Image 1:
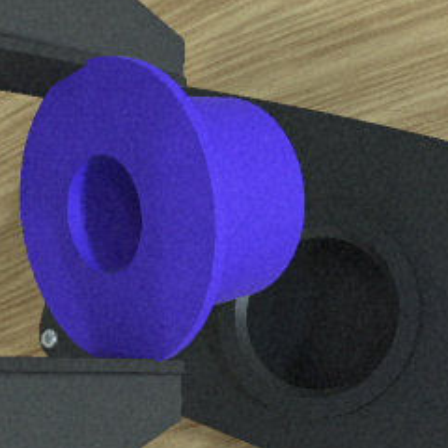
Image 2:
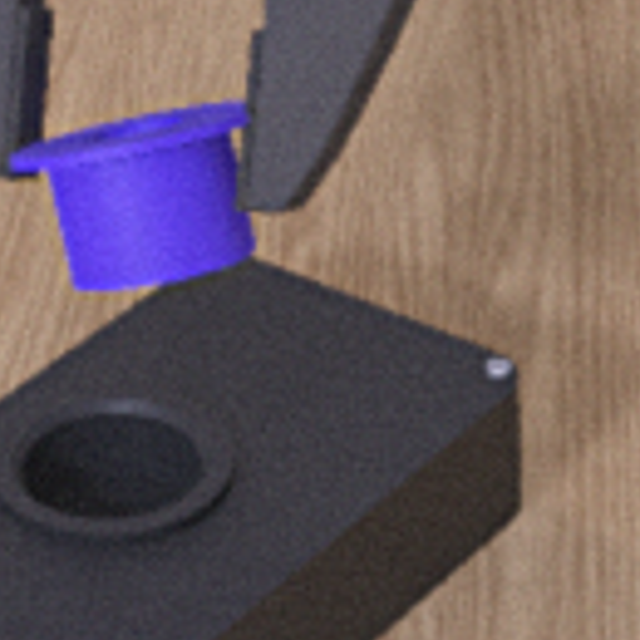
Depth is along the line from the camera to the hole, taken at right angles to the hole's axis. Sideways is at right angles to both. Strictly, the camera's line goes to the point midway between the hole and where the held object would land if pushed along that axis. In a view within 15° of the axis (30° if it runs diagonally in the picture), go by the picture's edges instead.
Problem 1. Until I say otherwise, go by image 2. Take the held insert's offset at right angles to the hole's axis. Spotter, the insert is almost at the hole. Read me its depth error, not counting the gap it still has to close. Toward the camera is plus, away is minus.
+5.3 mm

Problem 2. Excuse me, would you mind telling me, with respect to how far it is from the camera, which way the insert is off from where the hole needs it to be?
Too near the camera

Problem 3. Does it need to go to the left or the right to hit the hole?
left

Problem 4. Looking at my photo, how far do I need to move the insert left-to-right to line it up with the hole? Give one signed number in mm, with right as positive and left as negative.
-12.6 mm

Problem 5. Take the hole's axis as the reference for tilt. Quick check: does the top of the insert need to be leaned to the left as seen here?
No.

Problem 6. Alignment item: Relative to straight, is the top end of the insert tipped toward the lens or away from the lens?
The top end is tipped 24° away from the lens.

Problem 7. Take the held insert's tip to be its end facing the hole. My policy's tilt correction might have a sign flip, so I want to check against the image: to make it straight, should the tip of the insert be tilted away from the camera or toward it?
The tip should be tilted away from the camera.
